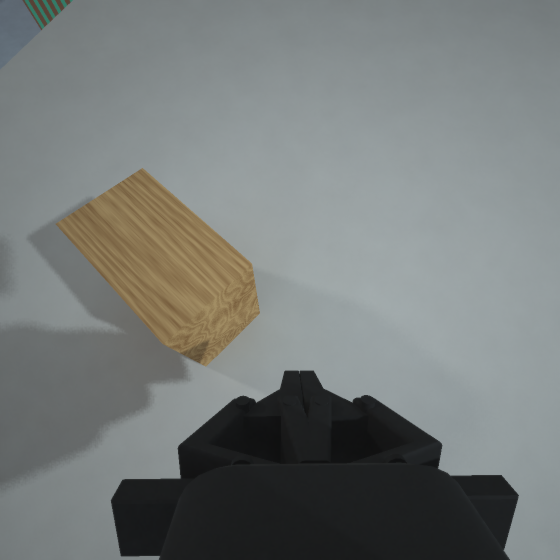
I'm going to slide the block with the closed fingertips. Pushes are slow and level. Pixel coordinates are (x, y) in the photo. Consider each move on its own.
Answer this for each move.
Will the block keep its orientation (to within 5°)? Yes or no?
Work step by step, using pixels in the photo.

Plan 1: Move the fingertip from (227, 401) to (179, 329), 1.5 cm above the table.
Center of mass: (177, 277)
Looking along the push, its line passes 2.0 cm left of the center of mass.
Pushing on the left turns it clockwise.
Answer: No

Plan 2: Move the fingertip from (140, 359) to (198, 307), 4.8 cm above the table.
Center of mass: (177, 277)
Looking along the push, its line passes 2.8 cm right of the center of mass.
Pushing on the right turns it counterclockwise.
Answer: No

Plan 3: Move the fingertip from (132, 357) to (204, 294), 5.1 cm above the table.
Center of mass: (177, 277)
Looking along the push, its line passes 2.6 cm right of the center of mass.
Pushing on the right turns it counterclockwise.
Answer: No
